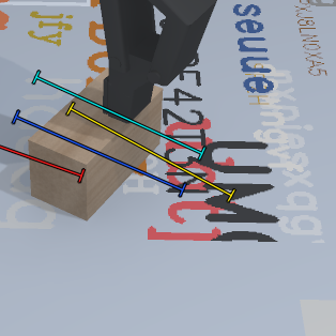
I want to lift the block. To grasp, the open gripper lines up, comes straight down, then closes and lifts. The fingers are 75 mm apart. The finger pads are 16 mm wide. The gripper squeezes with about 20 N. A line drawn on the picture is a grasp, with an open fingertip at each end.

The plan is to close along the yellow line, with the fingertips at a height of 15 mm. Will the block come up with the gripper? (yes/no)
yes
